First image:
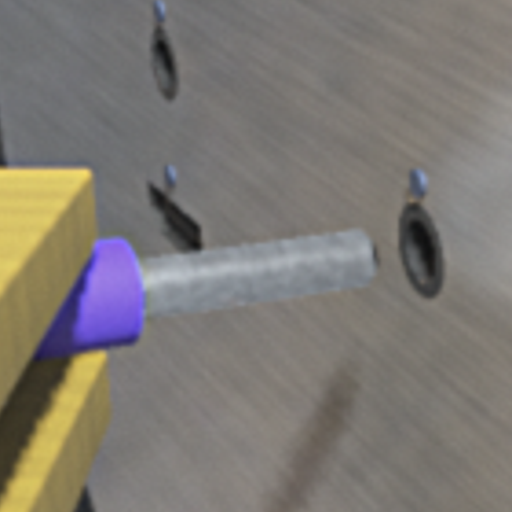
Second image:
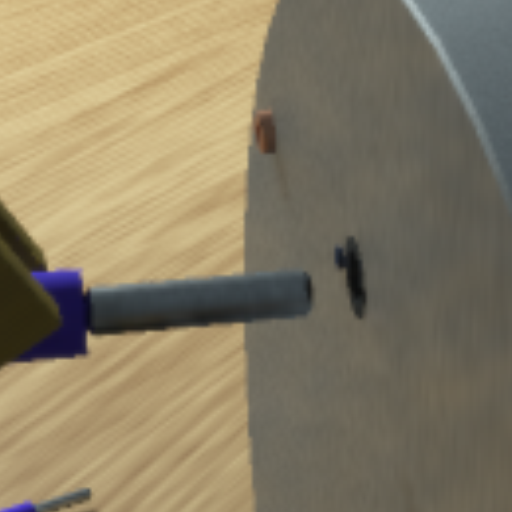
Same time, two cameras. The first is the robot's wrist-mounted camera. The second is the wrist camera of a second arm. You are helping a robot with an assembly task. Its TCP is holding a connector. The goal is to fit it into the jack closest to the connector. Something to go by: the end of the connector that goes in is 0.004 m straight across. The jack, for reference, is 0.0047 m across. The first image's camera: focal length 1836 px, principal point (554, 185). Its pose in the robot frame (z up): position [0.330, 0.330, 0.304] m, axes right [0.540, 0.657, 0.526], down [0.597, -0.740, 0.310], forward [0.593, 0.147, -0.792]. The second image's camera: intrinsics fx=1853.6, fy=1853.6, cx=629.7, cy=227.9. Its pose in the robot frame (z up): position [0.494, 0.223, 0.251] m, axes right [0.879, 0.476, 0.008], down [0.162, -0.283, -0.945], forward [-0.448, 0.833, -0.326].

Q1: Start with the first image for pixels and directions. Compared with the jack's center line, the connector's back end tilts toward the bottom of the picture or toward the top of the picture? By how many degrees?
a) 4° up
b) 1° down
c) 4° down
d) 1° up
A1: a
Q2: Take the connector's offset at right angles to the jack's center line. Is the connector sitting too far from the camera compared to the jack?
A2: Yes
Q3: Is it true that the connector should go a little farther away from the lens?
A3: No
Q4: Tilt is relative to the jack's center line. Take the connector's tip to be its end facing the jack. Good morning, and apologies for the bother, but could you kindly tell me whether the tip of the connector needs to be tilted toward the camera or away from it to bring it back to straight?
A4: Toward
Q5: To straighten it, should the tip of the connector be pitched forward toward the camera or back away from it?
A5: The tip should be pitched forward toward the camera.
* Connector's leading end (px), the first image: (368, 257)
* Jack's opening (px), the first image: (421, 250)
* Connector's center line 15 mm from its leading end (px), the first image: (167, 286)
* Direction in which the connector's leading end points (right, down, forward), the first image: [0.84, -0.11, 0.53]
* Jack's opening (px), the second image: (355, 277)
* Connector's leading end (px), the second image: (310, 292)
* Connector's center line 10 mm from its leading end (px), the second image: (187, 303)
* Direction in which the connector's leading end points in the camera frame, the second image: [0.96, -0.08, 0.28]
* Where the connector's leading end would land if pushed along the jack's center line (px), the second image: (355, 286)
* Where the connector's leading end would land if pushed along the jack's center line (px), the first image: (415, 246)
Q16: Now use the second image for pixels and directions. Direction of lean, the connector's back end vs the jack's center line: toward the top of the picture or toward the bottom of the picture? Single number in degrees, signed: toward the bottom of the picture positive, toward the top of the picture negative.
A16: -2
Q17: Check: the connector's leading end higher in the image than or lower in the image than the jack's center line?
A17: Lower
